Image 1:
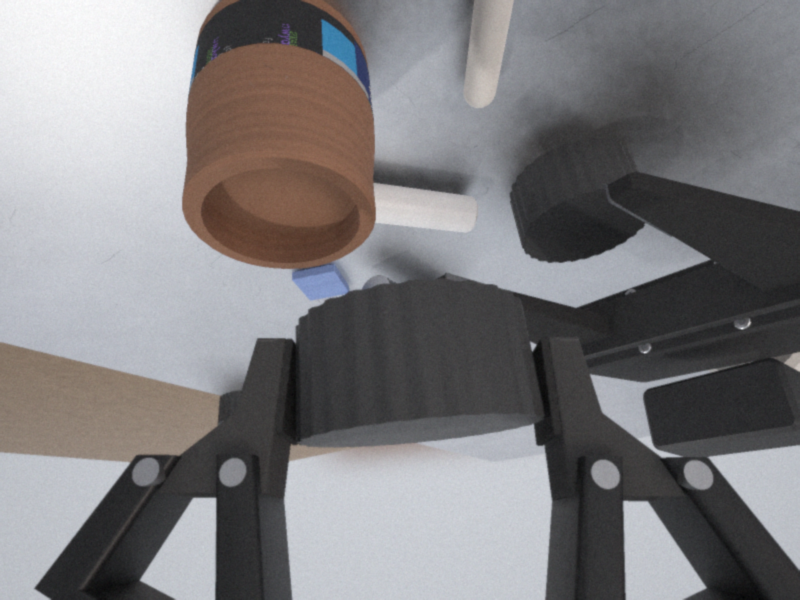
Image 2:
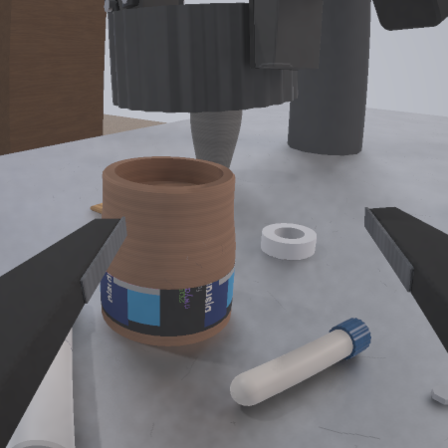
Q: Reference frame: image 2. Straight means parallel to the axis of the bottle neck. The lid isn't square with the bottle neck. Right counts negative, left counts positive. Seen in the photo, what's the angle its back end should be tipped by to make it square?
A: -5°
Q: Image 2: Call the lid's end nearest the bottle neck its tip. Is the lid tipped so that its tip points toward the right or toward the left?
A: Its tip points toward the right.
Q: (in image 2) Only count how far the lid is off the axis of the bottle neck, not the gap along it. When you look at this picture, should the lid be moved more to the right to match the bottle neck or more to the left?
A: left
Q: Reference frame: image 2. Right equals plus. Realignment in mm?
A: -10 mm
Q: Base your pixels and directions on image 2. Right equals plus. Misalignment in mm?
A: 10 mm
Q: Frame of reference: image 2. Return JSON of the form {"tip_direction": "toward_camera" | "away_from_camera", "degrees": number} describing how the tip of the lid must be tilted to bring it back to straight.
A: {"tip_direction": "toward_camera", "degrees": 2}
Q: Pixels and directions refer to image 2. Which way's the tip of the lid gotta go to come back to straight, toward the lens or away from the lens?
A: Toward
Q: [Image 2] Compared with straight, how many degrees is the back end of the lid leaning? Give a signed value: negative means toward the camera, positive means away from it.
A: -2°
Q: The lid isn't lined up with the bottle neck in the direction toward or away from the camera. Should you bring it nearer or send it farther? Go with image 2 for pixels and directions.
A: Farther
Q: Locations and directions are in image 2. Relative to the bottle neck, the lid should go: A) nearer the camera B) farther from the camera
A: B
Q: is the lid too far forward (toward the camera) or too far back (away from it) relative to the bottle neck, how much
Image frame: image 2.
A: too far forward, 25 mm
